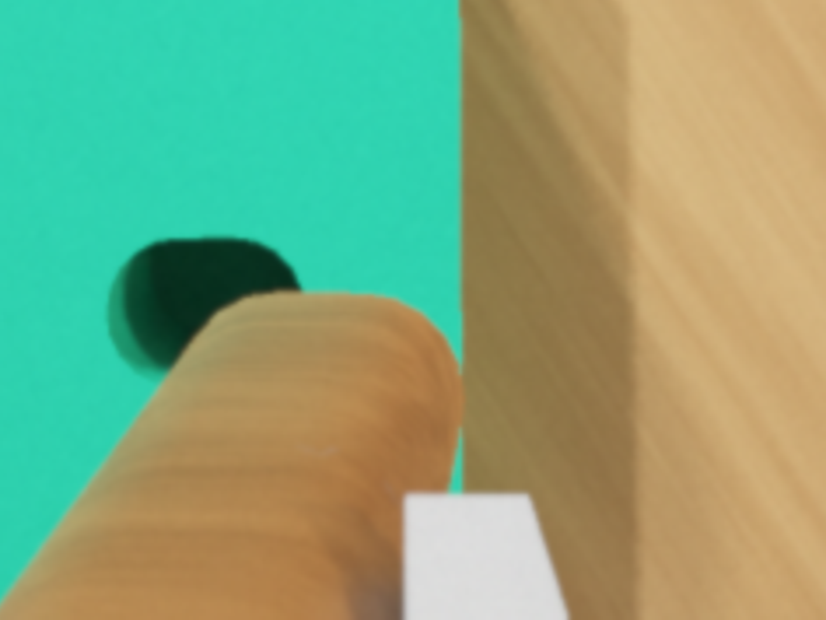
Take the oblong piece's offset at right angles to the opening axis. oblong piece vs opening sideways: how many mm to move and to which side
8.1 mm, left

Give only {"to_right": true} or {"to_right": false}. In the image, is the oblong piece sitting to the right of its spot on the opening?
{"to_right": true}

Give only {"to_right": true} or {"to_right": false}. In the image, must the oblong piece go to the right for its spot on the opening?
{"to_right": false}

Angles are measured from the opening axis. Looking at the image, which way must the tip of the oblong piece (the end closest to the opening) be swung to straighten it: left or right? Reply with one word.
left

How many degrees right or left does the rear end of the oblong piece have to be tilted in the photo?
4° right.

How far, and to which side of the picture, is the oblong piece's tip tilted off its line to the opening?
4° to the right

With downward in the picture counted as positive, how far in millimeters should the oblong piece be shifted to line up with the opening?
+2.6 mm

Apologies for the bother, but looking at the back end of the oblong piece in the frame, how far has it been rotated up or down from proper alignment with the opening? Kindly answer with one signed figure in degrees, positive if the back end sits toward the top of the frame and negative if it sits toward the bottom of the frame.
-4°

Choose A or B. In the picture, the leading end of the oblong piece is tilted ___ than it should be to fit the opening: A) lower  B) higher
B
